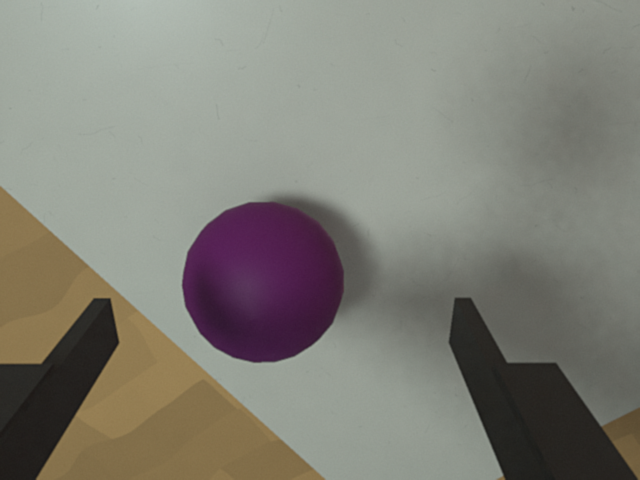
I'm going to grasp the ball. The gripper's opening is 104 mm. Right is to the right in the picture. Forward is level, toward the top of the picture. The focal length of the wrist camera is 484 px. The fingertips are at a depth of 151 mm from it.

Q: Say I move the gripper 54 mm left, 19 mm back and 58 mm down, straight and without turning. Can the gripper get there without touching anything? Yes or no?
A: No

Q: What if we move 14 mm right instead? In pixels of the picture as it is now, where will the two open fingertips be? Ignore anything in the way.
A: (162, 318) and (495, 318)

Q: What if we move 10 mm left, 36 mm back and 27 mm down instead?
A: (132, 359) and (397, 358)
